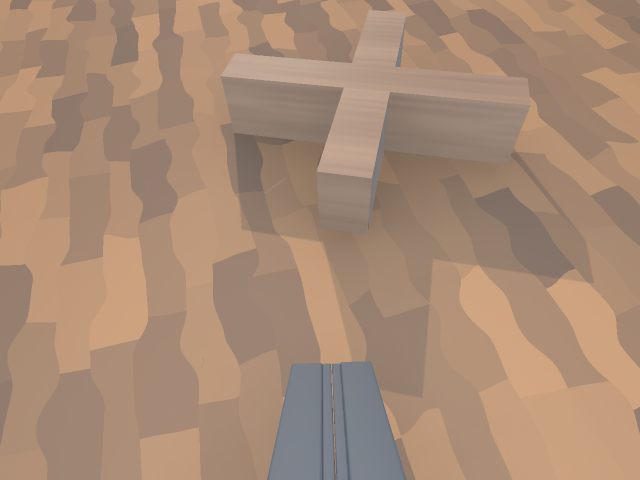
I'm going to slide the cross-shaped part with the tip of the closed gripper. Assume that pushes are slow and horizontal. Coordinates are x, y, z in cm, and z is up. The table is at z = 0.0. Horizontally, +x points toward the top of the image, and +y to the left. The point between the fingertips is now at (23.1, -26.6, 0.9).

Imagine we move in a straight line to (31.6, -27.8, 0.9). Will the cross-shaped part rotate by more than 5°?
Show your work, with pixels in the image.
The push goes from (332, 382) to (361, 147).
In the image, it goes mostly up.
The center of mass is at (368, 107). Projected to the push's height, it's at (367, 115).
The push's line passes through the center of mass.
Pushing up, through the center of mass, slides it with almost no turn.
Answer: No
